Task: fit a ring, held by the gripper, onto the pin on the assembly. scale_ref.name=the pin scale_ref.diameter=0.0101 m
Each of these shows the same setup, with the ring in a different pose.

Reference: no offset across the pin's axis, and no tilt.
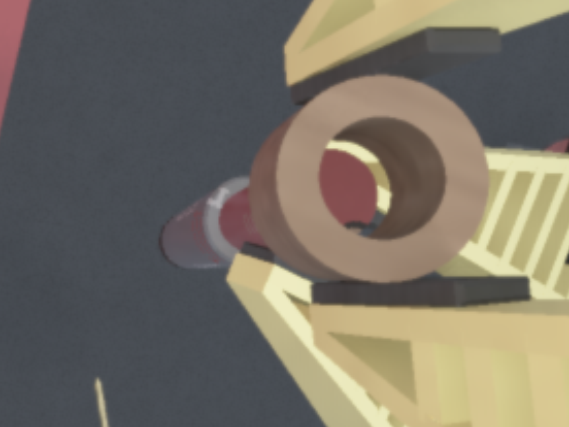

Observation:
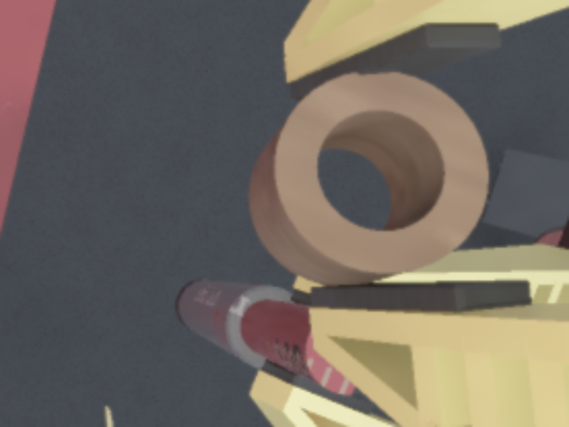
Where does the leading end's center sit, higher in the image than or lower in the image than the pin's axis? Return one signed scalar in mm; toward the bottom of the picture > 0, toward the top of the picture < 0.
-17.6
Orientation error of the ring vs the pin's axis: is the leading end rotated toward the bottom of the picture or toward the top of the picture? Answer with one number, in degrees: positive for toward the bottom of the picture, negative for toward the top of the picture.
+6

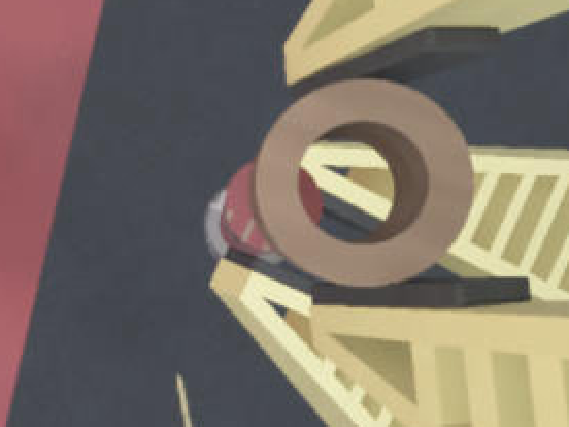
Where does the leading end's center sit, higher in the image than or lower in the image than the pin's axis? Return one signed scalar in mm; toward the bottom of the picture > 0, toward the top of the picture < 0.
-1.4
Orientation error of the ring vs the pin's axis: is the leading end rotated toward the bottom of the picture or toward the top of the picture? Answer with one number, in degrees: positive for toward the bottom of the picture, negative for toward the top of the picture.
-2

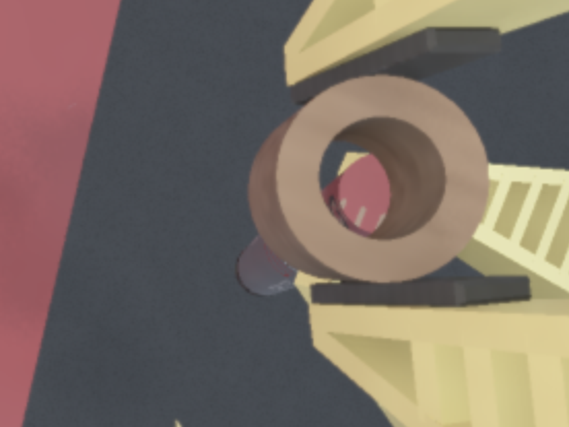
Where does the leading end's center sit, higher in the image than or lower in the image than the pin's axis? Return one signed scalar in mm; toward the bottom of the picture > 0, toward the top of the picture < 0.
+2.3
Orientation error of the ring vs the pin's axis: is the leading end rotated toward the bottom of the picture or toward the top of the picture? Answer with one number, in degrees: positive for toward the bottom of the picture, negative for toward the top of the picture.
-4

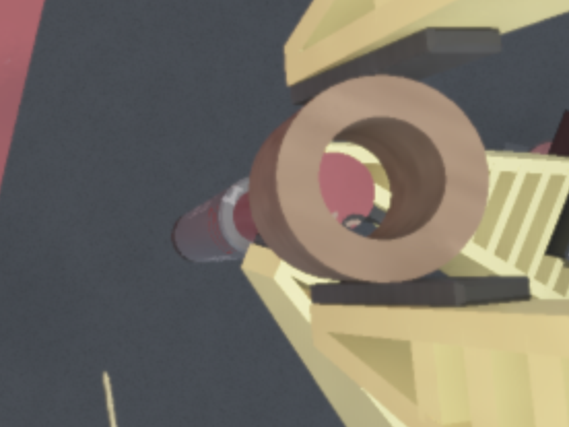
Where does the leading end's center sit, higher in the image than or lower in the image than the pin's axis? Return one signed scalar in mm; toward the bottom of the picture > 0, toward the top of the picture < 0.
+1.8
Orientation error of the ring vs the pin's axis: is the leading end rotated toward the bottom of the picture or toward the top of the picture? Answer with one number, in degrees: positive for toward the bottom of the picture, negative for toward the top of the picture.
0

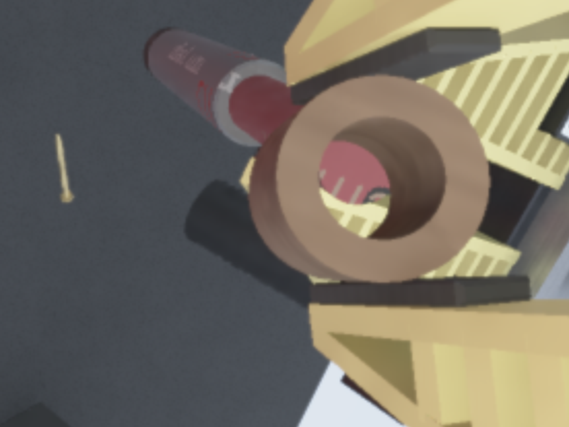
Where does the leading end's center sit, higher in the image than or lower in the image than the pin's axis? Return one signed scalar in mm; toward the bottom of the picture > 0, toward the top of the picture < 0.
+0.7
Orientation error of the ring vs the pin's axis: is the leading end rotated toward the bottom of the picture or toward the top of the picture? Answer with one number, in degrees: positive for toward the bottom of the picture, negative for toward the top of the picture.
+19

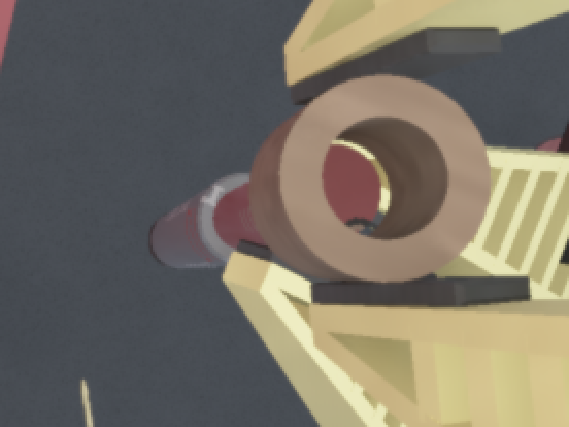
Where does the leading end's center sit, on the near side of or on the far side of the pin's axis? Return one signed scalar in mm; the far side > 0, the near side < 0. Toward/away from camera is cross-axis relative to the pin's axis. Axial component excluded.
+0.2
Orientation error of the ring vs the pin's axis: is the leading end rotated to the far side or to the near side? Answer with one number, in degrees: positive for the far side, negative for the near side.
0

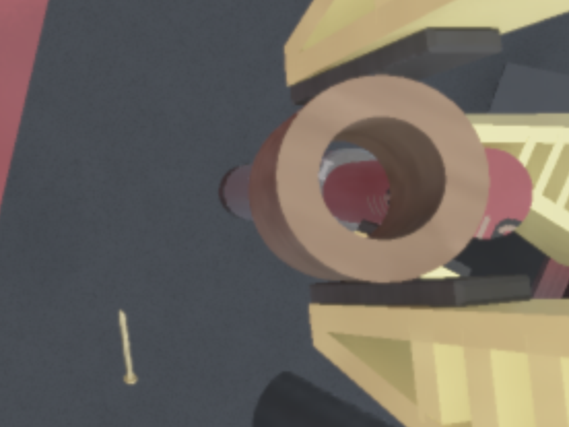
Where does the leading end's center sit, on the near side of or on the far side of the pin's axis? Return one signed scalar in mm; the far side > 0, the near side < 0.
-18.4
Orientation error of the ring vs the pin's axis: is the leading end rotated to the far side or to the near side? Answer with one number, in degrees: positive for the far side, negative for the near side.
+1
